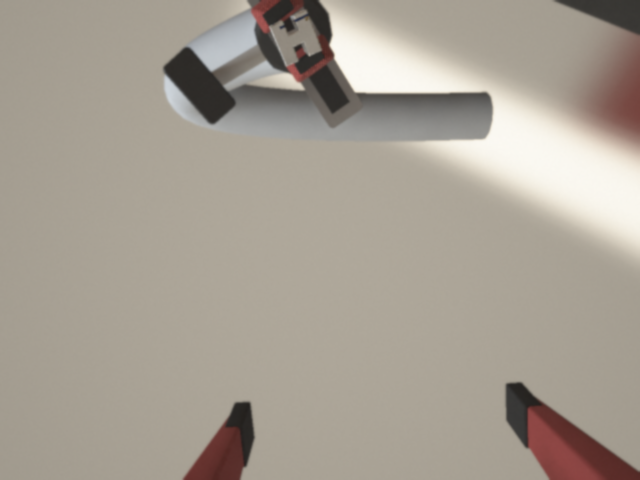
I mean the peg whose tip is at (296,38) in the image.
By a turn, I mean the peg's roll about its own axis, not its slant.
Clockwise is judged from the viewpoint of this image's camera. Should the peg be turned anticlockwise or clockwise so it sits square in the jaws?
anticlockwise
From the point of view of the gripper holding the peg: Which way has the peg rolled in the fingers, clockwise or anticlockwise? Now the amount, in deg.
10.8 degrees anticlockwise
